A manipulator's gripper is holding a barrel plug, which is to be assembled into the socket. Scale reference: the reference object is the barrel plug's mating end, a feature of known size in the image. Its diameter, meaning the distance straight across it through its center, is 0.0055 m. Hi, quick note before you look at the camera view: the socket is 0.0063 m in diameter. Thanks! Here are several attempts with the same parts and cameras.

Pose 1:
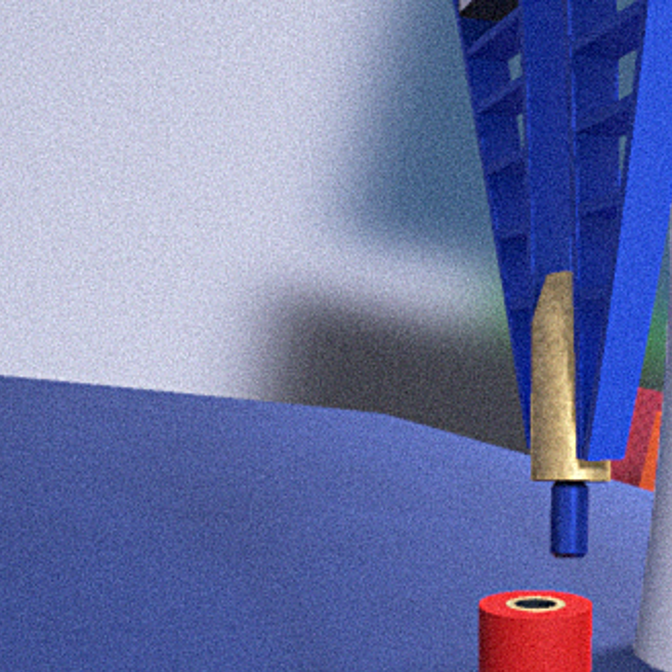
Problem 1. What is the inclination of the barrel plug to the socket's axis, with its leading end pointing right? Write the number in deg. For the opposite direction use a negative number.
0
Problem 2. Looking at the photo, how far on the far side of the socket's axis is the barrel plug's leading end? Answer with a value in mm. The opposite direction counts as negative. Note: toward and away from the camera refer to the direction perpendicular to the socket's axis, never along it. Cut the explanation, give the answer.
-2.1
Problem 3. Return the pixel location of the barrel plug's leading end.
[568, 557]
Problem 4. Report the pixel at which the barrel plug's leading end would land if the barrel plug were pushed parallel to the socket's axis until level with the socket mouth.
[567, 607]

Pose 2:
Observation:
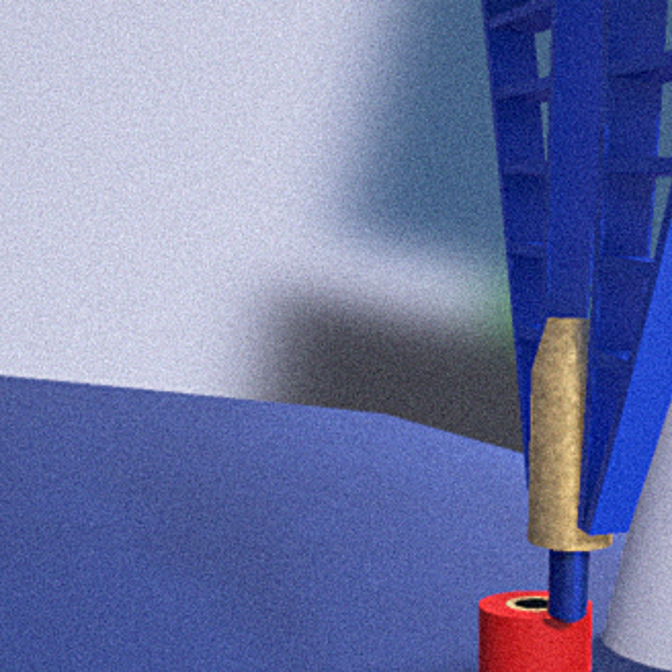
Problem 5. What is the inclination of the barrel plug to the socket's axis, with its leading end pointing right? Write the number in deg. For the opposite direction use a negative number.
-1
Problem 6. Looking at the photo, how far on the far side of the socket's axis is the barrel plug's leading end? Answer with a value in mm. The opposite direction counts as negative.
-8.9
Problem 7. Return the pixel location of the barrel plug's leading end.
[566, 618]
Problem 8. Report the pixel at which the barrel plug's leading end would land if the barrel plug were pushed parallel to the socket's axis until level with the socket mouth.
[566, 620]

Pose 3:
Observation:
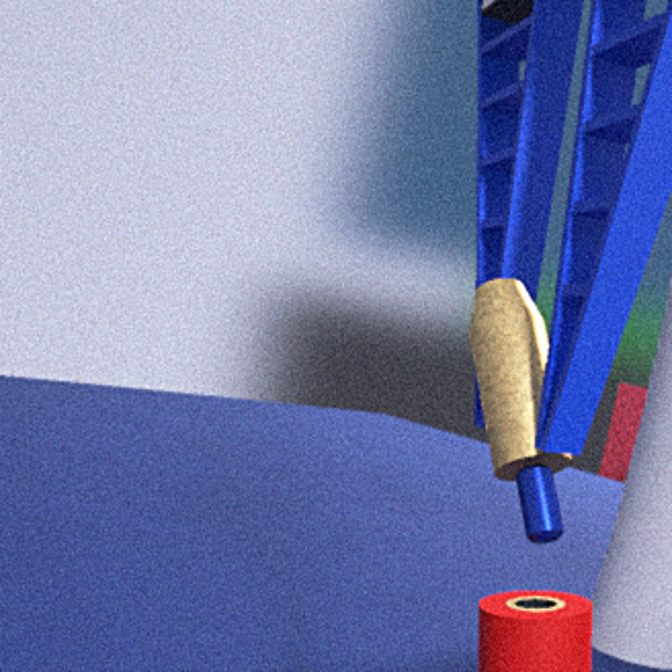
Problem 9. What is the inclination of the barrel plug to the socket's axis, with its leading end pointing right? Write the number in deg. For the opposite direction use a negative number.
11
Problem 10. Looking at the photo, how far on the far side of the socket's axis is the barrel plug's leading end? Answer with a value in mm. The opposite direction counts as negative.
-2.2
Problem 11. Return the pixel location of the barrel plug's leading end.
[546, 540]
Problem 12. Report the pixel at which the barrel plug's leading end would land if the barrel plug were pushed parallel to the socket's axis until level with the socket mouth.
[545, 607]

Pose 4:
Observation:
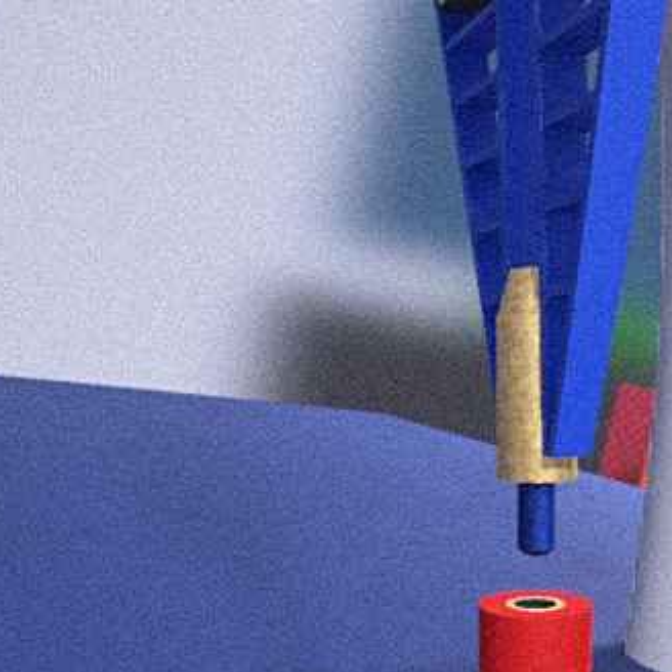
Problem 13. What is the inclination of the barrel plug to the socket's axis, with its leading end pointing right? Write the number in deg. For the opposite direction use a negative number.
0
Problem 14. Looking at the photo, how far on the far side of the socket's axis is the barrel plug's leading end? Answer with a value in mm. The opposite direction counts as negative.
0.0
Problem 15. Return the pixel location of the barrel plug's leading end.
[536, 553]
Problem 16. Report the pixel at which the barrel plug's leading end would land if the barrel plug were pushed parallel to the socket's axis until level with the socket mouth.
[535, 603]

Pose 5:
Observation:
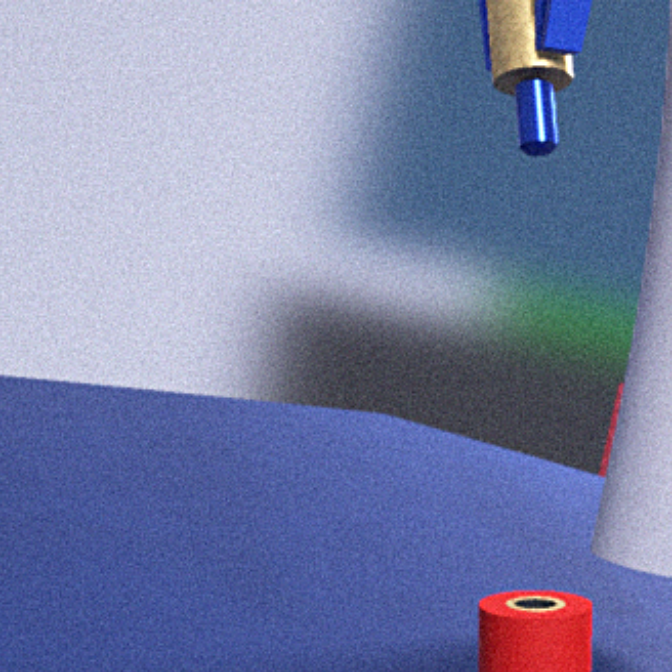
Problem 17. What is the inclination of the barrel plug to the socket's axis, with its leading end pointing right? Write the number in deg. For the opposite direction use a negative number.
4
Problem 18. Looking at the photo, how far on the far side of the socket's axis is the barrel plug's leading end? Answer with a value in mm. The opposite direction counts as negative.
-1.8
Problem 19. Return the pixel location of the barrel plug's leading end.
[538, 151]
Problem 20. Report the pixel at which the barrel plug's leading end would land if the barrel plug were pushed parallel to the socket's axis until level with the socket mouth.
[538, 606]

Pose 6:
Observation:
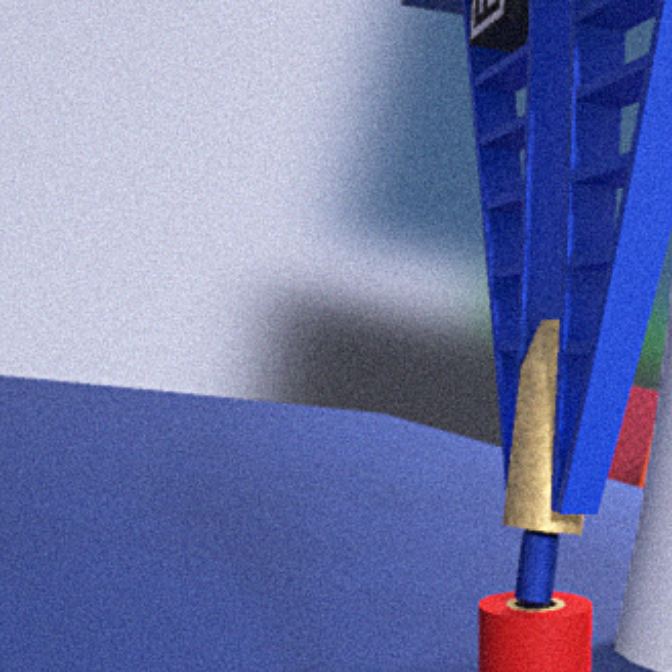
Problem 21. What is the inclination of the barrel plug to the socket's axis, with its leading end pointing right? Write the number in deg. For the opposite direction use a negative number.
-7
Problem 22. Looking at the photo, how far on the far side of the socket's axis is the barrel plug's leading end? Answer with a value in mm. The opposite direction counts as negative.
-2.6
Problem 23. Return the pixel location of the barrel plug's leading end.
[532, 605]
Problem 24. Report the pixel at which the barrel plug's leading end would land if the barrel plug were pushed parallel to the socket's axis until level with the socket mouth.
[532, 608]

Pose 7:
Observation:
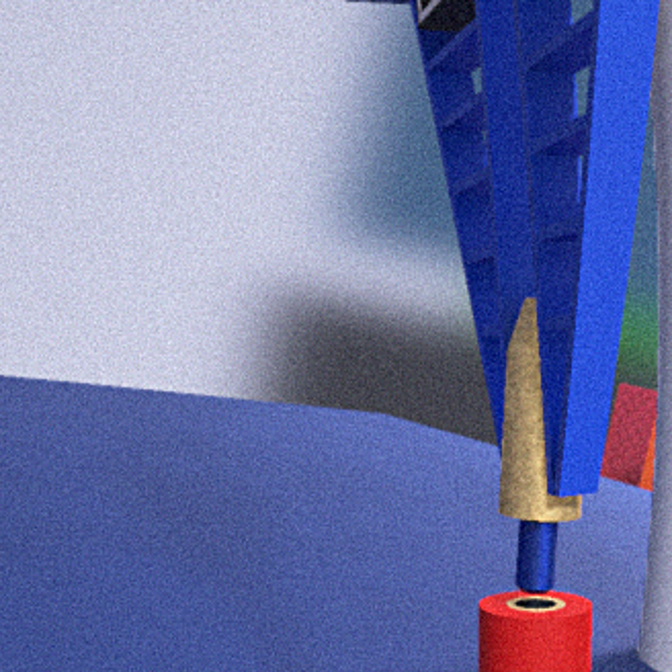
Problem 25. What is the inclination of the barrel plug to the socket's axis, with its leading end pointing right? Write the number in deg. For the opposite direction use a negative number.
-3
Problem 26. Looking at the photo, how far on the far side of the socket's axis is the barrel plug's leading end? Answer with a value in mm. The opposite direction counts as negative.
-4.7
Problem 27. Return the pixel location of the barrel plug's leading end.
[534, 591]
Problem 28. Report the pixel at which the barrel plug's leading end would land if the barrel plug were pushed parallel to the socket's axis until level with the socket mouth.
[533, 612]
